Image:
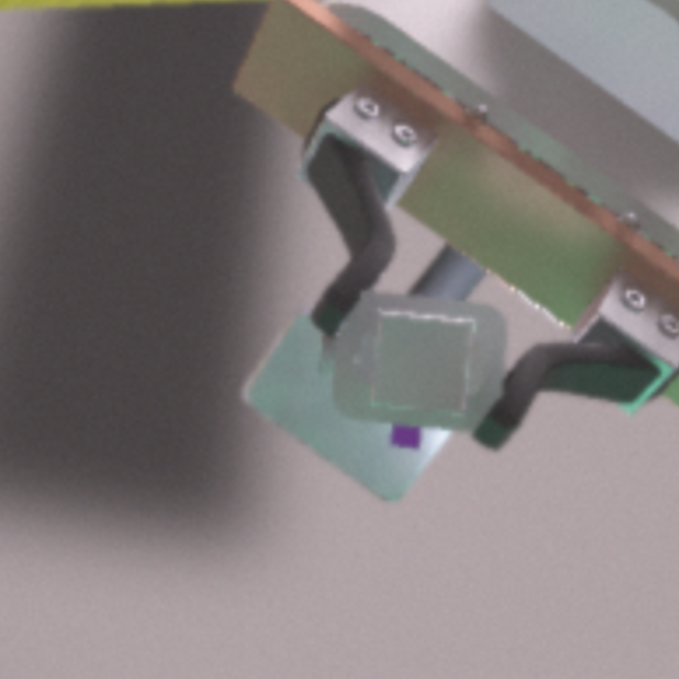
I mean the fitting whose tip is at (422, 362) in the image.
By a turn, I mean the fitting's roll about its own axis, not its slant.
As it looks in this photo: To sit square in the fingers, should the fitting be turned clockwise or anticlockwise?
Clockwise

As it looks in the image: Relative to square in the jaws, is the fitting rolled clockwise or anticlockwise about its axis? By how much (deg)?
29.1 deg anticlockwise

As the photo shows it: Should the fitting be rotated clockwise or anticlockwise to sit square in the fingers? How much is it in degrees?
29.1 deg clockwise

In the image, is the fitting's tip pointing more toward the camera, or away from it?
Toward
